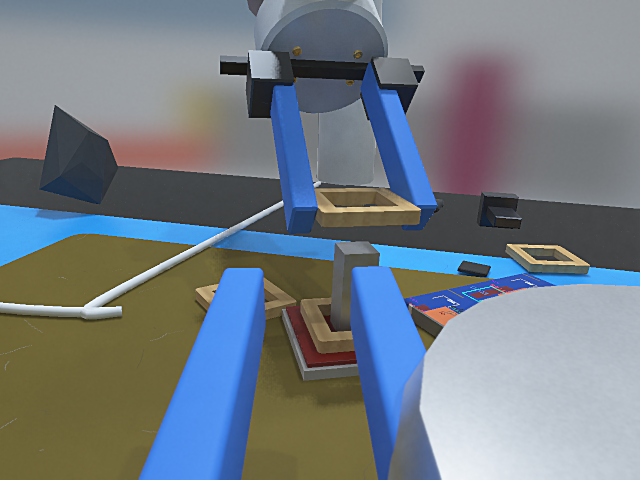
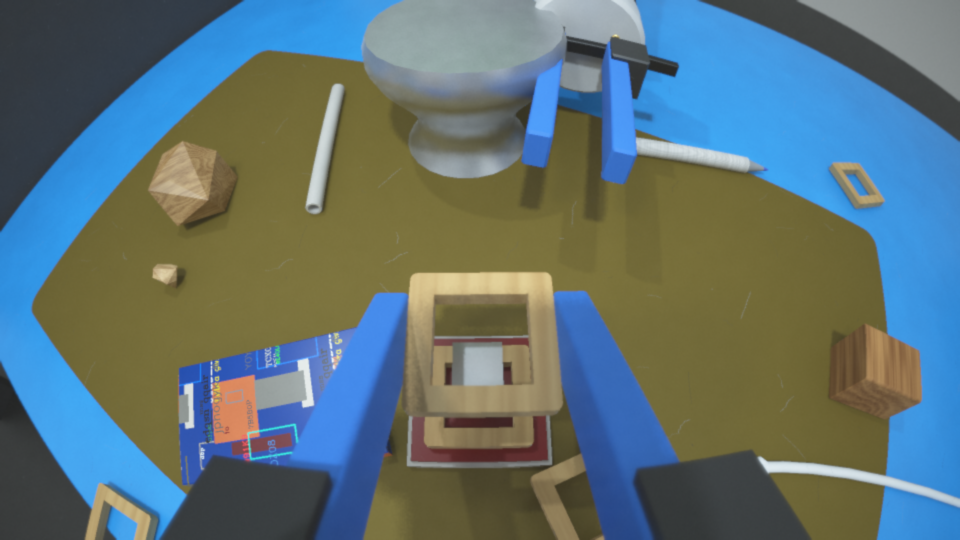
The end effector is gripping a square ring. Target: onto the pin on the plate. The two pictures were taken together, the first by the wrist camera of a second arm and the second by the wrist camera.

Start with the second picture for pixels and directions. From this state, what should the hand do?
It's lined up and straight, so push it straight on.
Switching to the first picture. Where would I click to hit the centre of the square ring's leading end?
[356, 212]
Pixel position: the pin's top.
[356, 247]
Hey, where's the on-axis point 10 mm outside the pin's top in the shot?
[358, 227]
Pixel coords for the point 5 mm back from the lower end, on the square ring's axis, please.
[357, 201]
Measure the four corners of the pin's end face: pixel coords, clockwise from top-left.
[334, 242], [367, 241], [380, 253], [344, 254]
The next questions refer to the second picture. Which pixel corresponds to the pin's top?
[477, 365]
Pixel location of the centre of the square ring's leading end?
[481, 346]
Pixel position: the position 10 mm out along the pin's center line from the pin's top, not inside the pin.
[477, 355]
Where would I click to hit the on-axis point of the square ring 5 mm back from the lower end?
[481, 339]
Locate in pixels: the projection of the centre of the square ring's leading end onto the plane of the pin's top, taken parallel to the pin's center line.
[481, 365]
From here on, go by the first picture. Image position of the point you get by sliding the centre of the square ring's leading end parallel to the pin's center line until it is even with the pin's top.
[354, 247]
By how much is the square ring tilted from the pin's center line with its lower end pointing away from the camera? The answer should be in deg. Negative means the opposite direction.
0
